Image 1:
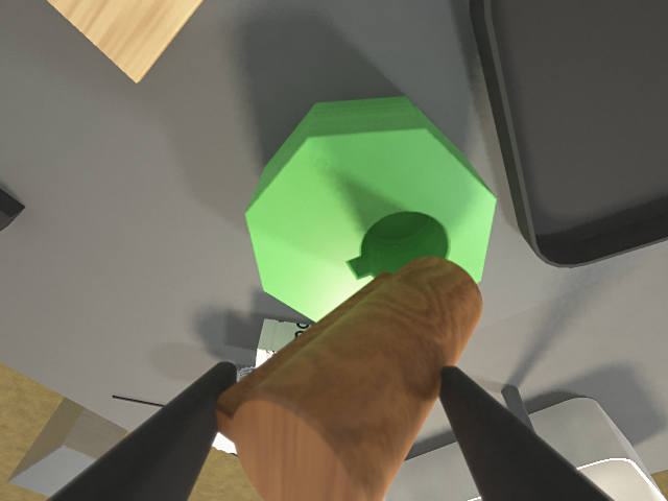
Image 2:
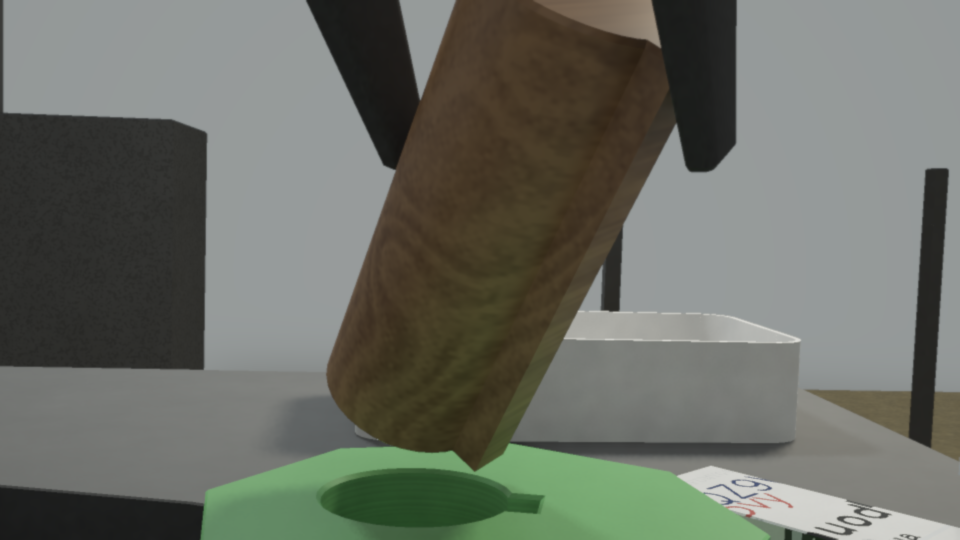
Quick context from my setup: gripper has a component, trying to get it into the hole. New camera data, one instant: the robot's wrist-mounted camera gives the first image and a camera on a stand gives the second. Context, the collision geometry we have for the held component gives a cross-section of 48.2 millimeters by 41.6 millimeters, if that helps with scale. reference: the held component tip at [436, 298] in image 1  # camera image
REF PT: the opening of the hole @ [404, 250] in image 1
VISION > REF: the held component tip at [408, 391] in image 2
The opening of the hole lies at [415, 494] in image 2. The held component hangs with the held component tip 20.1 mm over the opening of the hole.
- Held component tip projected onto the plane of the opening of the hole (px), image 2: [405, 472]

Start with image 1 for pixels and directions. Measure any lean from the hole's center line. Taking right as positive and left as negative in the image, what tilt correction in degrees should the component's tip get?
-26°
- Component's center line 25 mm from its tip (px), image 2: [440, 315]

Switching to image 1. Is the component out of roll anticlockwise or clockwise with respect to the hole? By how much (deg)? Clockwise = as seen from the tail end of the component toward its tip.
Clockwise, 27°

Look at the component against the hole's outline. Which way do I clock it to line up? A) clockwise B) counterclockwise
B

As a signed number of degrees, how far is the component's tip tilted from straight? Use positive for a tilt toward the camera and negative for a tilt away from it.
-25°

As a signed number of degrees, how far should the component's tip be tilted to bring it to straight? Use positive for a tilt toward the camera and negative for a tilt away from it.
+25°
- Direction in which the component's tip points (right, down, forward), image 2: [-0.34, 0.77, 0.53]
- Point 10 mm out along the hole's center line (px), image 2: [416, 451]

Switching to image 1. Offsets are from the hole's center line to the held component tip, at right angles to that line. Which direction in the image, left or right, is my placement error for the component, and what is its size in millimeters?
Right, 8.4 mm

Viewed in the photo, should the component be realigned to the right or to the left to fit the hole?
Left
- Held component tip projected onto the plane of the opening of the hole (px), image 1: [428, 271]
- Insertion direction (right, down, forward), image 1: [0.02, -0.58, 0.82]

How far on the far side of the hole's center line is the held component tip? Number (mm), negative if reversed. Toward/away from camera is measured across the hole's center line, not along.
16.3

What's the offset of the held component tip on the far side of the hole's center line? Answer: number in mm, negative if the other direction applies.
16.3

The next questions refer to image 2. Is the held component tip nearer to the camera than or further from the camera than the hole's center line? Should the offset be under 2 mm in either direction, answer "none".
Further

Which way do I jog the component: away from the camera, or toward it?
toward

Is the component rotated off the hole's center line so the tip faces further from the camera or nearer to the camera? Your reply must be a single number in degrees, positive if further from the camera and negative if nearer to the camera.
31

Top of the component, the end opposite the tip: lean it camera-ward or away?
Away

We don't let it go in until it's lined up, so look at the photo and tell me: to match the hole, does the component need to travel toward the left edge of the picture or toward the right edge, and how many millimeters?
Toward the right edge, 2.4 mm

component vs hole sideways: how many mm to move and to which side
2.4 mm, right
